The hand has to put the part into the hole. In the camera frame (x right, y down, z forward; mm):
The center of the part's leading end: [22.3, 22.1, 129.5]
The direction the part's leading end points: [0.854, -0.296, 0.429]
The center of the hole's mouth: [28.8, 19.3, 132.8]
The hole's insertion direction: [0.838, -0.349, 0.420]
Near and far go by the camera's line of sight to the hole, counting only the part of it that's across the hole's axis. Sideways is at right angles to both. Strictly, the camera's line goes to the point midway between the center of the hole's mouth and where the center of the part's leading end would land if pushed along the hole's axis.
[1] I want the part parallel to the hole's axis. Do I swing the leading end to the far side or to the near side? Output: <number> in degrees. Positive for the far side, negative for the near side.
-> -1

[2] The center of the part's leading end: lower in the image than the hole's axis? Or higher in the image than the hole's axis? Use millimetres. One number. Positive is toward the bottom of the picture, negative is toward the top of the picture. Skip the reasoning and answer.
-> 0

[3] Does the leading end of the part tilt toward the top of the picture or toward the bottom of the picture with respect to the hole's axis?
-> Down

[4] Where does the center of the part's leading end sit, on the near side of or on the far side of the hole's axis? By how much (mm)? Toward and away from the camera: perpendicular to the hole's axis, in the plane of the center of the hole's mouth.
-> 0 mm
